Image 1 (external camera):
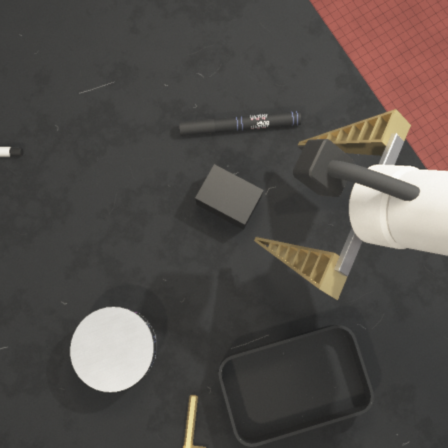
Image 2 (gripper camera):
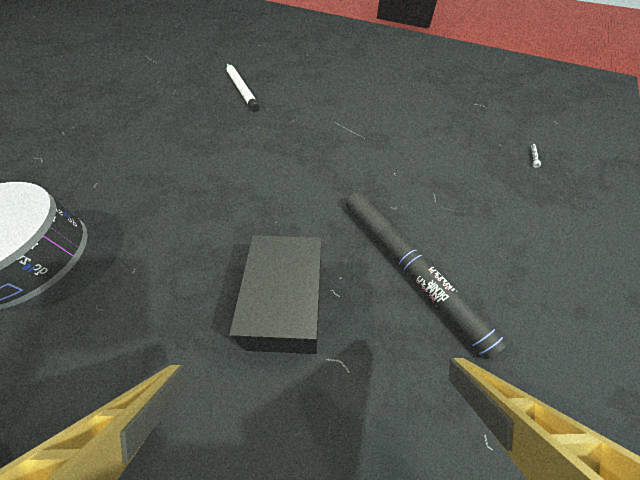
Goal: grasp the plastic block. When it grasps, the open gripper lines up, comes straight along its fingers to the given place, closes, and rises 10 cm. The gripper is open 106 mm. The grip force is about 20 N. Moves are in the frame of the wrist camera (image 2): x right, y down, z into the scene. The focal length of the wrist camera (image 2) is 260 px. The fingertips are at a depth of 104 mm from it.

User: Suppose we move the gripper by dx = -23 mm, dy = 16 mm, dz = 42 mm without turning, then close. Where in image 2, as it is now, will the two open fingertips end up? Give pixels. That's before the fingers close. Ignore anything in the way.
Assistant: [182, 365] and [370, 360]

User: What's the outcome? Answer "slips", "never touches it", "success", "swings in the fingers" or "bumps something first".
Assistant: never touches it

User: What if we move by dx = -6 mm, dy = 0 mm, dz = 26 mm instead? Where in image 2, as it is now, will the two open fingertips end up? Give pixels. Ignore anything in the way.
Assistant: [201, 348] and [412, 343]

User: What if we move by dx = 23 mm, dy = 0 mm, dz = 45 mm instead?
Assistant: [265, 334] and [449, 330]

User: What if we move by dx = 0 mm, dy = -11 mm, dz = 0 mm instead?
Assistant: [185, 347] and [448, 341]

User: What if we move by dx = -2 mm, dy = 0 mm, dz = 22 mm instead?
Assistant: [205, 352] and [422, 347]

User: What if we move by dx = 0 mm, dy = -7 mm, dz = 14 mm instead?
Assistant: [200, 344] and [433, 338]

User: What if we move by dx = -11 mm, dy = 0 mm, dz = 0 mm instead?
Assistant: [158, 375] and [422, 369]

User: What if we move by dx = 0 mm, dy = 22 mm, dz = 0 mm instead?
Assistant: [185, 432] and [448, 424]
